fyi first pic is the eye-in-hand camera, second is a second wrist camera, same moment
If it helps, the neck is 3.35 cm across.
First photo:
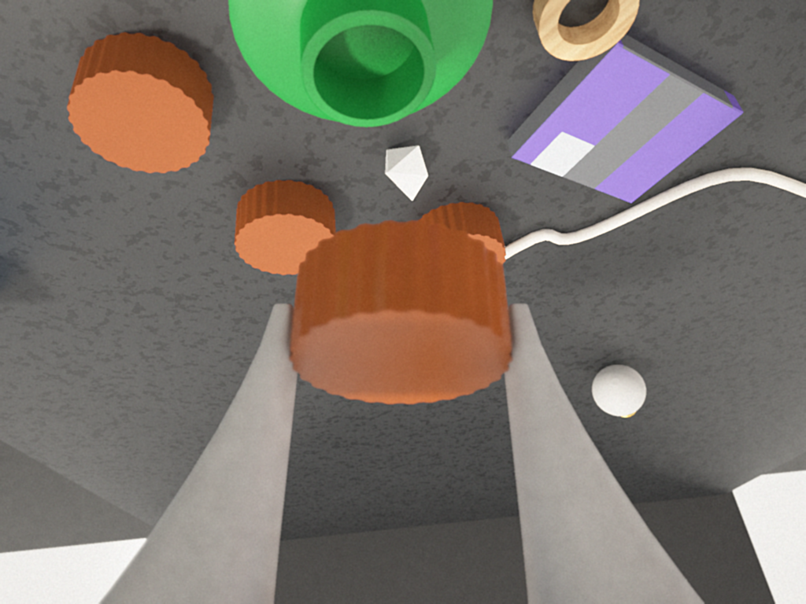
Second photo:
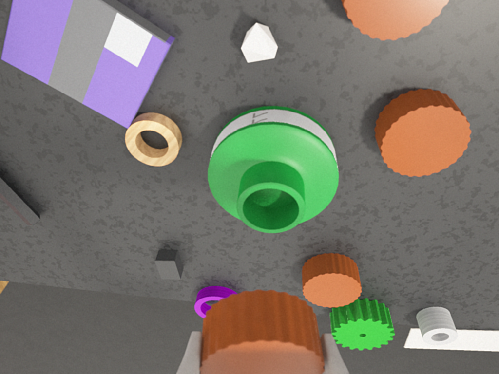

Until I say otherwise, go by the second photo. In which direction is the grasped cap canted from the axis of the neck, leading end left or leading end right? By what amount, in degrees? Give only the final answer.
left, 5.7°
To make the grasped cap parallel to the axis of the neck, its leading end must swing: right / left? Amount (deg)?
right, 5.7°
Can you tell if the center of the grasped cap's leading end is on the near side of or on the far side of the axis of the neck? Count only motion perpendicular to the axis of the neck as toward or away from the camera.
near side
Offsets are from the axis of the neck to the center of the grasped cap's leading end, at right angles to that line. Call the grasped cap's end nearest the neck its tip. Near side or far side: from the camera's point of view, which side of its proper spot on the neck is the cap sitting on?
Near side
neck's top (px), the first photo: (369, 75)
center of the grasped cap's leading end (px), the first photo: (400, 283)
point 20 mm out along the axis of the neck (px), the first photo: (375, 132)
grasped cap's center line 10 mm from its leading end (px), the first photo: (401, 329)
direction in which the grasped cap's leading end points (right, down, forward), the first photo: [0.00, -0.86, 0.50]
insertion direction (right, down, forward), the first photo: [-0.10, -0.85, 0.52]
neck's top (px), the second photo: (270, 210)
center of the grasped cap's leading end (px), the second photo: (259, 323)
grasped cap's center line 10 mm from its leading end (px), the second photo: (261, 350)
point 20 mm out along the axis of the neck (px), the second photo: (269, 241)
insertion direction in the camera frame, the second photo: [0.08, -0.64, 0.77]
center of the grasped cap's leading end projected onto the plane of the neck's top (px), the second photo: (267, 207)
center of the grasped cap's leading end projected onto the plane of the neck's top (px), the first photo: (377, 80)
